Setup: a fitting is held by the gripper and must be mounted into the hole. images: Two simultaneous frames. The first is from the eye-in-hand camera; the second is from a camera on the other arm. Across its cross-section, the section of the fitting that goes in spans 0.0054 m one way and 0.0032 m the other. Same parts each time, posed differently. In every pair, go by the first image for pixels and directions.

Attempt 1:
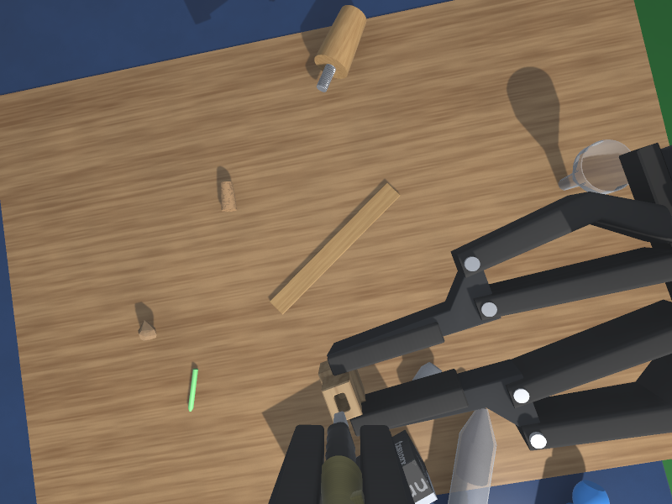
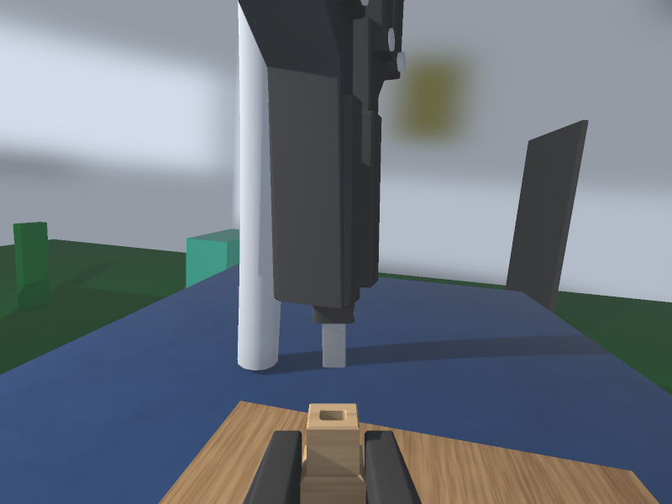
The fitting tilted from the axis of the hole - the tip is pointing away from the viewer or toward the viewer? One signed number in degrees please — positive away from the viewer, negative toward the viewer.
0
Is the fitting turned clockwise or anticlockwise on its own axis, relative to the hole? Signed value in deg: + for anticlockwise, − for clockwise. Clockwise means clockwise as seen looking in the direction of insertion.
-2
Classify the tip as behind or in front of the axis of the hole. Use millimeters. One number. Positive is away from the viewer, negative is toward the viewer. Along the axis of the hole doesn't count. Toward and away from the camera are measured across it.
0

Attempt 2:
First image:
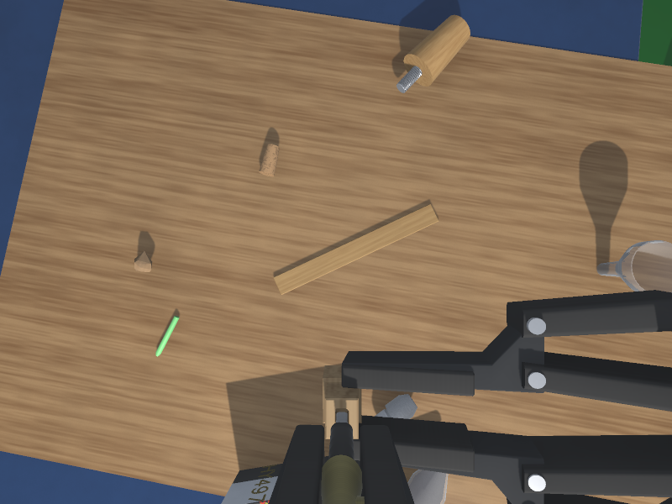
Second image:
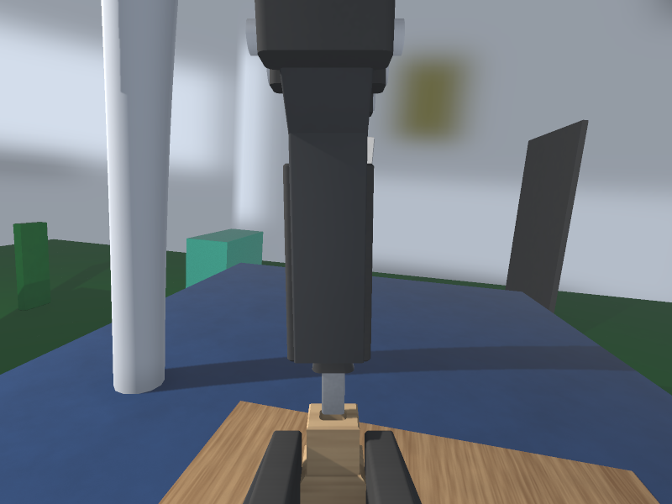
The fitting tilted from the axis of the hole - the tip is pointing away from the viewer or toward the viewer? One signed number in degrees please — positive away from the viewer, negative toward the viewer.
0
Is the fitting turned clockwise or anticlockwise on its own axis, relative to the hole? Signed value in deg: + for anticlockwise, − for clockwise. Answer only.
0
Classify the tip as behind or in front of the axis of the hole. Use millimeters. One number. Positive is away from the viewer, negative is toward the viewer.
0

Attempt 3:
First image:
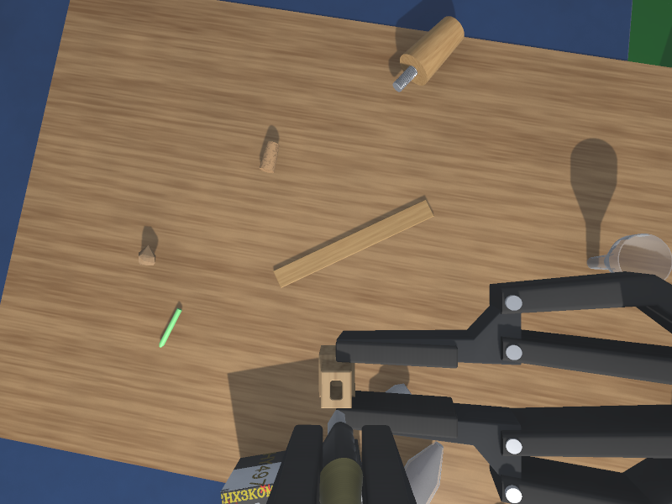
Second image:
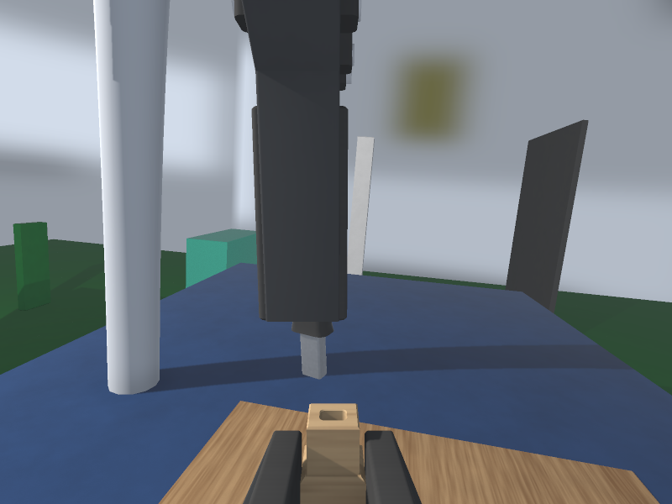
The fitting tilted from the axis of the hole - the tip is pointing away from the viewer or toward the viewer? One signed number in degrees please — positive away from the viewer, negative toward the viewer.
-2
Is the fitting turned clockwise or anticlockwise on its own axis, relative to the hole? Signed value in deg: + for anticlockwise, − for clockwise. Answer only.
-31
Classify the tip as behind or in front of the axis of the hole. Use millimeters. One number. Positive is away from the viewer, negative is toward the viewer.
4

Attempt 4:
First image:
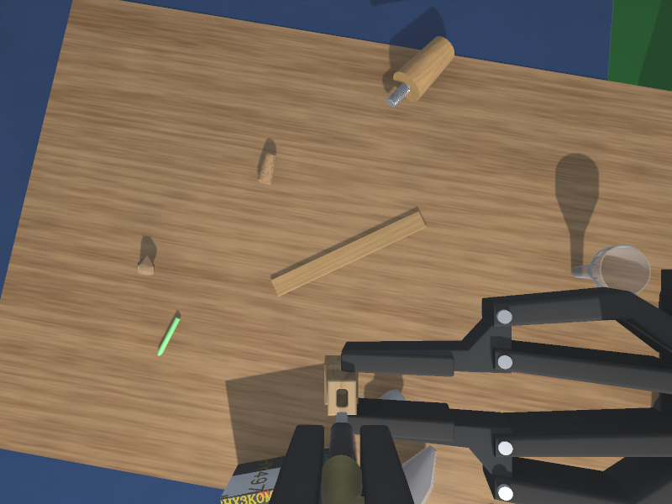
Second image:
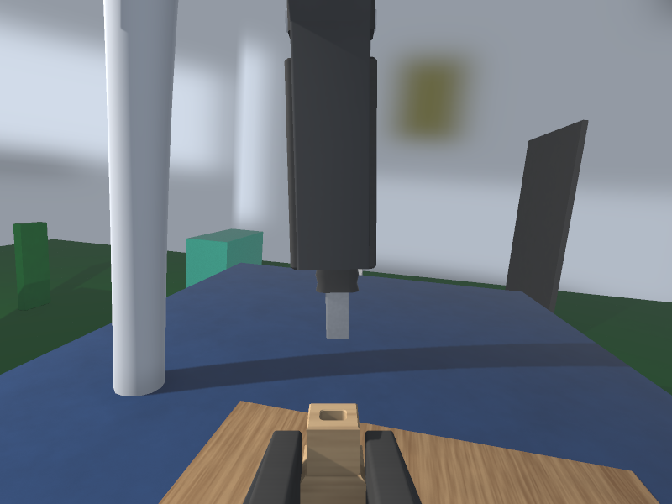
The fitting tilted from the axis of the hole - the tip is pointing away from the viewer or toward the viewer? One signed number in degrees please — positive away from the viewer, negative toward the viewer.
-1
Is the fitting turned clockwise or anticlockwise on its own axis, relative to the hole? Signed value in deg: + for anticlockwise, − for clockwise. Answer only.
0
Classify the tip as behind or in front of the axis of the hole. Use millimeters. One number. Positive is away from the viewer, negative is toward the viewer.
-1

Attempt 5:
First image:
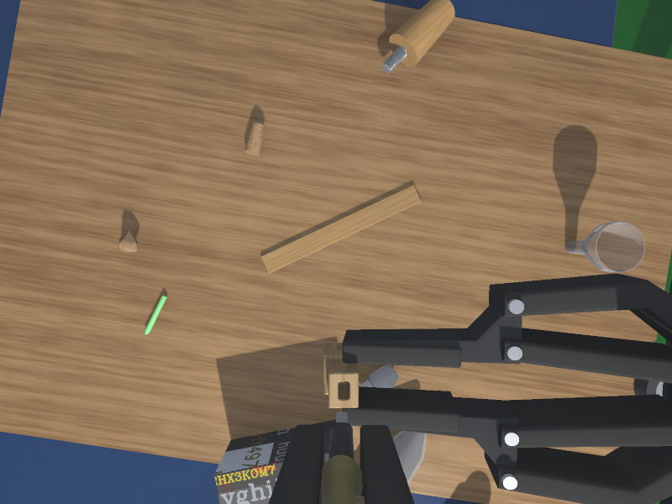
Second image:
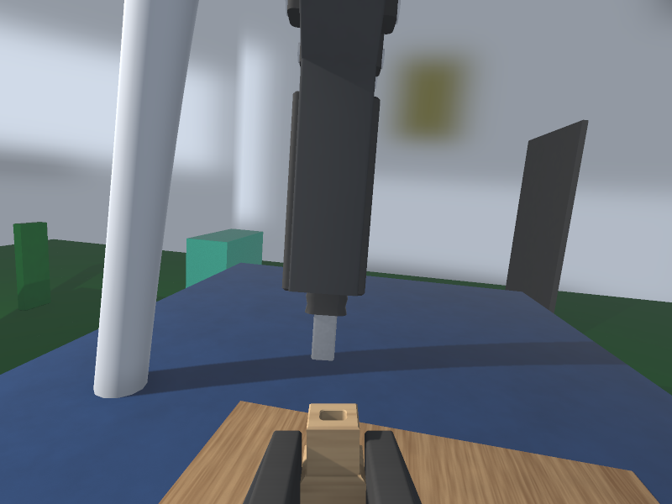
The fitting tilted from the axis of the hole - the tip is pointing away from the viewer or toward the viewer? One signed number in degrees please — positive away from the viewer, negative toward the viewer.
4
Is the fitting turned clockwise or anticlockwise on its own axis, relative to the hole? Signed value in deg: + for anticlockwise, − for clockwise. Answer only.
0
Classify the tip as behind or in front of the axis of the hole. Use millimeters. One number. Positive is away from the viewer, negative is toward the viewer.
2
